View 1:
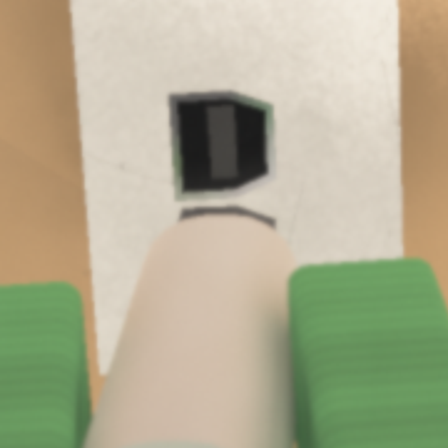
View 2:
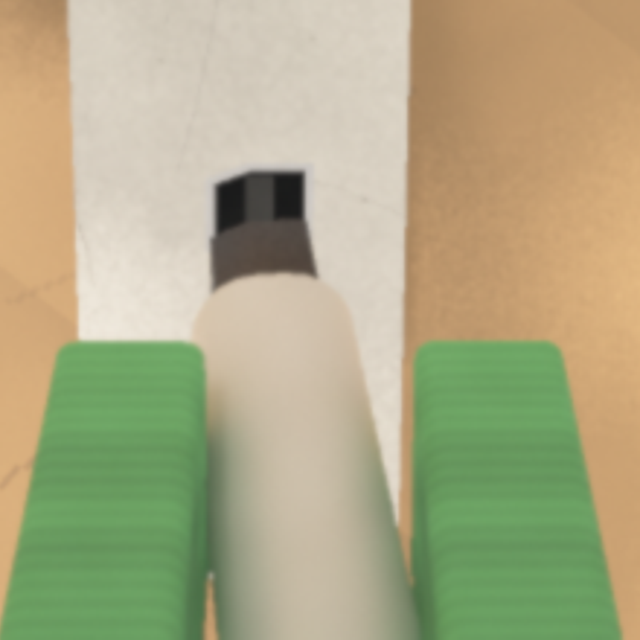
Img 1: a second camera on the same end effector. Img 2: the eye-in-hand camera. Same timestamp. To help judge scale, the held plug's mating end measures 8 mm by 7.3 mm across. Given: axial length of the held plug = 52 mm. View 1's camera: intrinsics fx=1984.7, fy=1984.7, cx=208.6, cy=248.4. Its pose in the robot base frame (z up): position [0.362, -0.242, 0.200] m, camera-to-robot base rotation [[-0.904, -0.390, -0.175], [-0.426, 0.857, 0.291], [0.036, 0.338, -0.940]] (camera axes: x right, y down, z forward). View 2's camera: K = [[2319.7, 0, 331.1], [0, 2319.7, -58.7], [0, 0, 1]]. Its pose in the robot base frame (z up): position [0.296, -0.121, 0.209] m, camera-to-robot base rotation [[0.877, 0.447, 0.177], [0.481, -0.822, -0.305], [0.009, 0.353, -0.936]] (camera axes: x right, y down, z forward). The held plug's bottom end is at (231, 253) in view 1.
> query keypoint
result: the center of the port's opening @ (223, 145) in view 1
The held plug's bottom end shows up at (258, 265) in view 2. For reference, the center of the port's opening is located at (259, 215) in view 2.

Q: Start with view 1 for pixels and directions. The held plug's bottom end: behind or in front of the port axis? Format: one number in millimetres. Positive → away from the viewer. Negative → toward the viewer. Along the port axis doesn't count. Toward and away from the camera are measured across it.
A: 4.0
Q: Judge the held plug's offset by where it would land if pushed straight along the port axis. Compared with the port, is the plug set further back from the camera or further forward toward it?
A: Further back
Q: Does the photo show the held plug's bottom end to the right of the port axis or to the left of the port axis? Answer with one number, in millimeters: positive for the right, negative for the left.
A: -0.6
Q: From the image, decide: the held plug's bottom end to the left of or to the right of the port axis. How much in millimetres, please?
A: left, 0.6 mm
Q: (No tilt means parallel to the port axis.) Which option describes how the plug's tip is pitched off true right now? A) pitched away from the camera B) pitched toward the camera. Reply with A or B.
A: A
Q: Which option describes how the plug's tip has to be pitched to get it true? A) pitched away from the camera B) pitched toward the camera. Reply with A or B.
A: B
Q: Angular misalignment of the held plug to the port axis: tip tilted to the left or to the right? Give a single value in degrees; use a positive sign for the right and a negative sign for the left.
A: 5.6
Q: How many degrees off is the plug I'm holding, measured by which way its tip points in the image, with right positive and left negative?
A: 5.6°
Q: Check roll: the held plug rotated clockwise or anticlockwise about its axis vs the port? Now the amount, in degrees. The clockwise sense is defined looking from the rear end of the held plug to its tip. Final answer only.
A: anticlockwise, 0.4 degrees
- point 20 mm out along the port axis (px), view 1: (234, 221)
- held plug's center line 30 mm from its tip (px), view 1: (204, 395)
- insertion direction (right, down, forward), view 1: [-0.04, -0.34, 0.94]
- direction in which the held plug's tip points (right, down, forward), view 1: [0.07, -0.30, 0.95]
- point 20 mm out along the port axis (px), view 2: (254, 339)
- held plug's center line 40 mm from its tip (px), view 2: (312, 614)
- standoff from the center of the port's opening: 16.1 mm
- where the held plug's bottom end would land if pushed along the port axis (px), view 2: (262, 170)
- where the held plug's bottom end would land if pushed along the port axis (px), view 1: (222, 190)
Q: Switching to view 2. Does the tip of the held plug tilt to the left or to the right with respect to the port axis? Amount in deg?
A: left, 5.9 degrees
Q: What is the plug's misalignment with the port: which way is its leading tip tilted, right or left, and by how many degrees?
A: Left, 5.9 degrees
